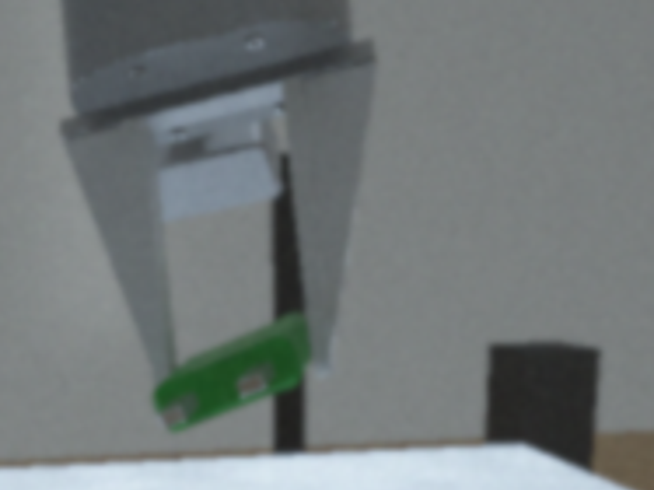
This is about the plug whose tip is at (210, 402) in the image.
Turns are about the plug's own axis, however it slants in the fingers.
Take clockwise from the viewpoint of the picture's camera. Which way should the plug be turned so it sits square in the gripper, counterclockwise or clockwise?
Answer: clockwise
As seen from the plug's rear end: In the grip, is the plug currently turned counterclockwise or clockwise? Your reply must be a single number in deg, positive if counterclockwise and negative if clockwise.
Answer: -13
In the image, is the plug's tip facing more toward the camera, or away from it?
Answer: toward
